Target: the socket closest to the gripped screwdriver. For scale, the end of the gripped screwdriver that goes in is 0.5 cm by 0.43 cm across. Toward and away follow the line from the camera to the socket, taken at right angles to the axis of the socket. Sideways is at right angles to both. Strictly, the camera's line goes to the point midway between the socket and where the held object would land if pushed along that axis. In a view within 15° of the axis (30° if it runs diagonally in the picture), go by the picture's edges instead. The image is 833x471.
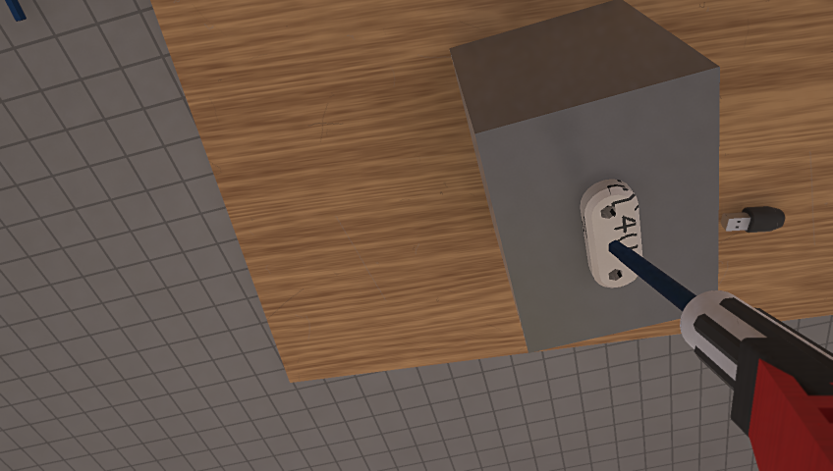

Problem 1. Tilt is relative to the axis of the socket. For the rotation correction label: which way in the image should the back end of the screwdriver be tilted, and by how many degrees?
Left, 9°
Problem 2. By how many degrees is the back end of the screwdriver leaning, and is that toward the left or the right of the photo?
9°, toward the right.
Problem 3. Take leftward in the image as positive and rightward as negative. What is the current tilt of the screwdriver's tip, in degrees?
9°
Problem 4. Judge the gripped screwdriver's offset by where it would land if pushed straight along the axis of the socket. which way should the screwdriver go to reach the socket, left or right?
right
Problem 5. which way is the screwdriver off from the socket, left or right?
left
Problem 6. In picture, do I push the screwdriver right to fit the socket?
Yes
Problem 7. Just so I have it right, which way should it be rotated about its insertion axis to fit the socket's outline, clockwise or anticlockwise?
Anticlockwise
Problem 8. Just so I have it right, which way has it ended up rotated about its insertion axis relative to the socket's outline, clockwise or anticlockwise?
Clockwise
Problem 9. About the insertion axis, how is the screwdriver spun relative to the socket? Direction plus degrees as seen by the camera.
CW 16°
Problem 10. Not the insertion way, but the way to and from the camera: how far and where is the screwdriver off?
2 mm too far from the camera
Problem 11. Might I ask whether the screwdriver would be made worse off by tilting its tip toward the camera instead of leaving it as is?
No
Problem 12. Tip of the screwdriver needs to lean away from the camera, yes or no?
No
